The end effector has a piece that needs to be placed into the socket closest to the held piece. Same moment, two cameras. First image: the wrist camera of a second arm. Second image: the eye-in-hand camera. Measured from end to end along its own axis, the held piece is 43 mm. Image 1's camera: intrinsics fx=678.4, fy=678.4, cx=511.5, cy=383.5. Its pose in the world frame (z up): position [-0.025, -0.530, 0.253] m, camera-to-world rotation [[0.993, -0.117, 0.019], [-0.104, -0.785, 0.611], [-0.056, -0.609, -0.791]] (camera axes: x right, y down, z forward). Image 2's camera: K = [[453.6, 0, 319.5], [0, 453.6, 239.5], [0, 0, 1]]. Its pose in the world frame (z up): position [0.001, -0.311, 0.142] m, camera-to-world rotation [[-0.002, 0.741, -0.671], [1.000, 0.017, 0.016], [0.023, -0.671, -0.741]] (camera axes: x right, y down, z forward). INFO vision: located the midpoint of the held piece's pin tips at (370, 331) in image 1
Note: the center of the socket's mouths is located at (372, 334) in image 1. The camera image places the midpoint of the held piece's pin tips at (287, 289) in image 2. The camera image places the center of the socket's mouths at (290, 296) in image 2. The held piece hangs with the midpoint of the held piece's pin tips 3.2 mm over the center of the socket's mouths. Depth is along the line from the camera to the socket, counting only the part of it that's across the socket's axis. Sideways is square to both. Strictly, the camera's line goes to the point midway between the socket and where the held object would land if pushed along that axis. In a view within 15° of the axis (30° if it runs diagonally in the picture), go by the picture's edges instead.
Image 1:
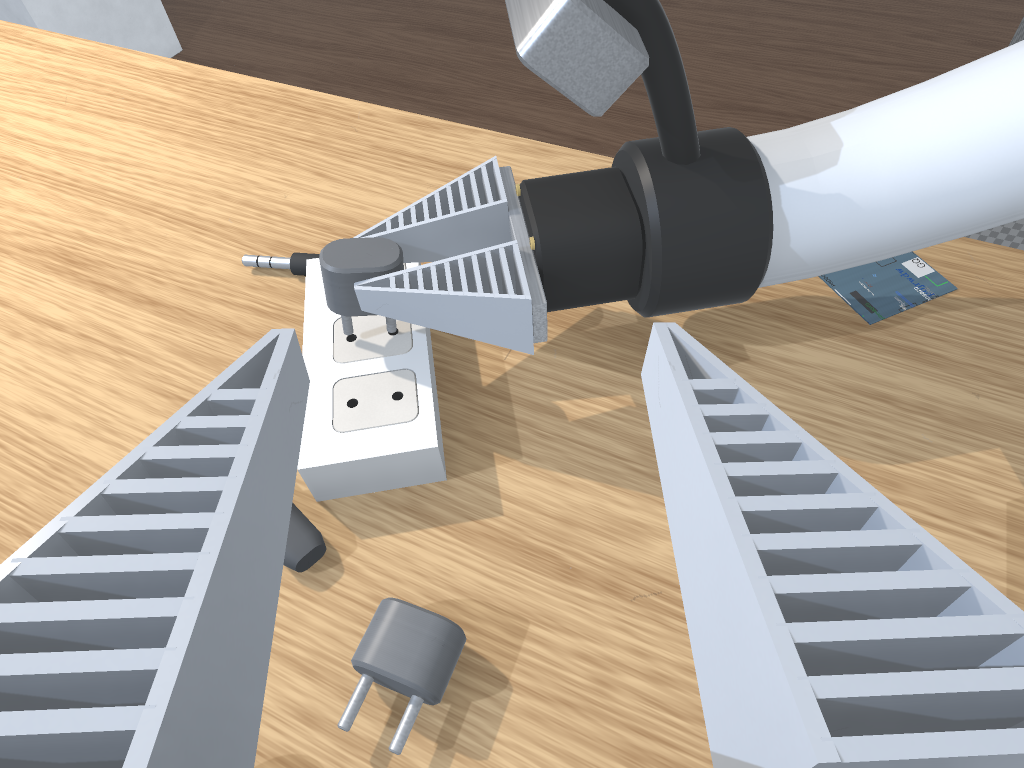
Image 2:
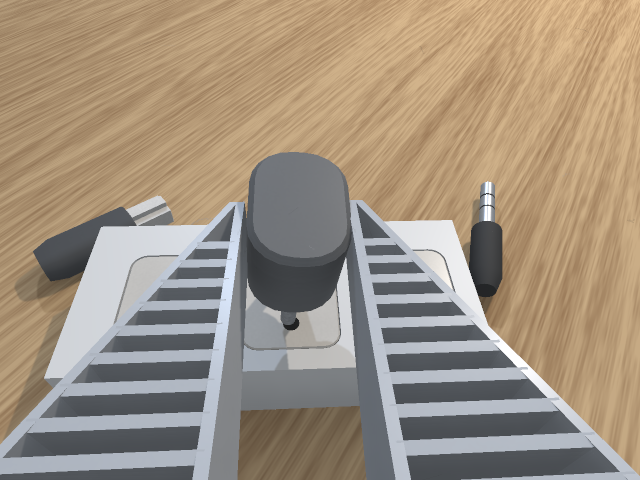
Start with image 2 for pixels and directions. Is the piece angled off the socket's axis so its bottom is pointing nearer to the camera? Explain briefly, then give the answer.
Bottom at (287, 289)
30 mm back along its center line: (295, 232)
If it were straight, that would be at (284, 220)
The difference has a component of 11.9 px nearer to the camera
At about 2.87 px/mm, that's 11.9 / 2.87 = 4.1 mm
Its tail end leans asin(4.1 / 30) = 8° that way, so its bottom points further from the camera
Final answer: no
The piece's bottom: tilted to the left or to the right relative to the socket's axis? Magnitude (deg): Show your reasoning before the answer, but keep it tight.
Bottom at (287, 289)
30 mm back along its center line: (295, 232)
If it were straight, that would be at (284, 220)
The difference has a component of 10.7 px to the right
At about 3.99 px/mm, that's 10.7 / 3.99 = 2.7 mm
Its tail end leans asin(2.7 / 30) = 5° that way, so its bottom points to the left
Final answer: 5° left
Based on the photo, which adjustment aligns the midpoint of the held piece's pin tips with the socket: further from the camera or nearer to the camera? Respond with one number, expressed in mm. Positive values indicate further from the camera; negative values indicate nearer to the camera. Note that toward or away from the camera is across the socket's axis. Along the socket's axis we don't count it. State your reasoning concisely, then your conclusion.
Image 2: bottom at (287, 289), socket at (290, 296)
Image 1: bottom at (370, 331), socket at (372, 334)
Let g be the gap along the axis, d the offset away from image 2's camera, and s the offset to the right in image 2
s ≈ -0.8 mm
In image 2 it looks 2.1 mm out along the axis: 0.57 g + 0.82 d = 2.1
In image 1 it looks -0.4 mm across the axis (right is positive): -0.99 d + 0.17 s = -0.4
Solving: g = 3.3 mm, d = 0.3 mm
Final answer: -0.3
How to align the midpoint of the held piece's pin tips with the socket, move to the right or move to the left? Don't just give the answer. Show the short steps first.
Bottom at (287, 289), socket at (290, 296)
Gap along the axis ≈ 3.2 mm
Pushed straight in, it lands at (288, 295)
Its miss has a component of 2.8 px to the left
Scale that way ≈ 3.26 px/mm
Offset = 2.8 / 3.26 = 0.9 mm
Final answer: right
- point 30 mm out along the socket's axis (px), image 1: (356, 287)
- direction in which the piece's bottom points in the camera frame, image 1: [-0.06, 0.70, 0.72]
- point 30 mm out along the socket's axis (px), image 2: (288, 229)
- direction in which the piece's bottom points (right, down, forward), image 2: [-0.12, 0.56, 0.82]
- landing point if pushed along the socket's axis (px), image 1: (371, 336)
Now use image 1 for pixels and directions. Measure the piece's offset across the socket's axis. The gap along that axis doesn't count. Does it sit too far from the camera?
No.
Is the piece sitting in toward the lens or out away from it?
in
